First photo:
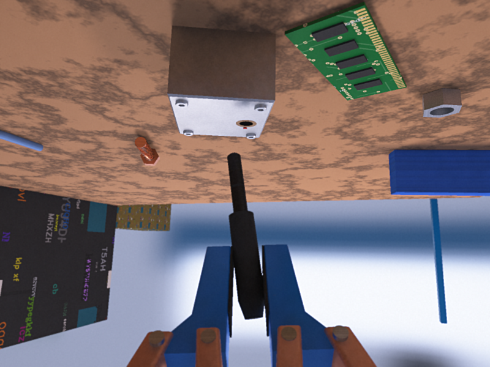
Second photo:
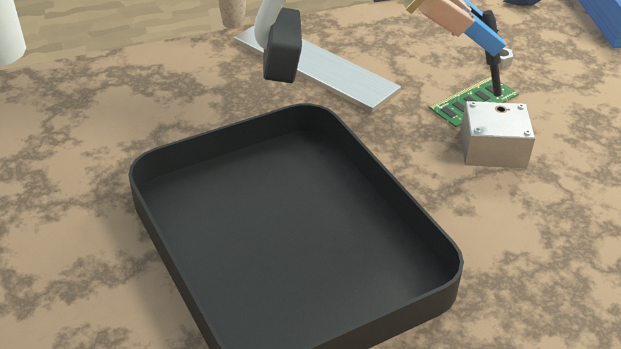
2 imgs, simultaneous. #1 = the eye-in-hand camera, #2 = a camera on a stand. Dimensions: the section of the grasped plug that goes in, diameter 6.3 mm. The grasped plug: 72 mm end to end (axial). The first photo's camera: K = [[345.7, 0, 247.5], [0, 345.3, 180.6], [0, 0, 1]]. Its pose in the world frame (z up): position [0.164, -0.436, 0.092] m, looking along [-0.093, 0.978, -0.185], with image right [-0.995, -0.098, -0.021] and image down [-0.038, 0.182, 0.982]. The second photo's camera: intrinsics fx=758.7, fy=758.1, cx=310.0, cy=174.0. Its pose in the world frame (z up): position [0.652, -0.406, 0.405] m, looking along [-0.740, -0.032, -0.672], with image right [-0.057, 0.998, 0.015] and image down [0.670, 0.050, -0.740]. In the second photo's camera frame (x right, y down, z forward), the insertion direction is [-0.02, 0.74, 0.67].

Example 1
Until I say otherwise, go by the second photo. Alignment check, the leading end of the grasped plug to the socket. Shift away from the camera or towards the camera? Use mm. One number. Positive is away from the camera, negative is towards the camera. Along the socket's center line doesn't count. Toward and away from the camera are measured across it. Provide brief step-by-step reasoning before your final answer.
The second photo: tip at (497, 95), socket at (501, 109)
The first photo: tip at (233, 154), socket at (246, 123)
Let g be the gap along the axis, d the offset away from the second photo's camera, and s the offset to the right in the second photo
s ≈ -4.9 mm
In the second photo it looks 10.2 mm out along the axis: 0.81 g + 0.58 d = 10.2
In the first photo it looks -5.5 mm across the axis (right is positive): 0.94 d - 0.33 s = -5.5
Solving: g = 18.0 mm, d = -7.6 mm
=> 7.6
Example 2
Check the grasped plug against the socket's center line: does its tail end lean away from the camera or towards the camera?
away
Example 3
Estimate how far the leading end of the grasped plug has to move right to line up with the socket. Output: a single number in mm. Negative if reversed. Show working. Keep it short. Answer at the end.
Tip at (497, 95), socket at (501, 109)
Gap along the axis ≈ 18.1 mm
Pushed straight in, it lands at (493, 113)
Its miss has a component of 6.1 px left
Scale that way ≈ 1.26 px/mm
Offset = 6.1 / 1.26 = 4.8 mm
=> 4.8
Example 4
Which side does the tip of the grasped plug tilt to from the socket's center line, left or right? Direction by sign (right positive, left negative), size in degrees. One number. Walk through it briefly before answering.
Tip at (497, 95)
50 mm back along its center line: (490, 38)
If it were straight, that would be at (510, 41)
The difference has a component of 19.4 px left
At about 1.36 px/mm, that's 19.4 / 1.36 = 14.3 mm
Its tail end leans asin(14.3 / 50) = 17° that way, so its tip points right
=> 17
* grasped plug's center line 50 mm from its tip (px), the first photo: (246, 261)
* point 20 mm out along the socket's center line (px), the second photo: (505, 89)
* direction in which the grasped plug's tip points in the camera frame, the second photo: [0.24, 0.80, 0.55]
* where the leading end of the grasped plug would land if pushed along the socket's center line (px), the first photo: (234, 118)
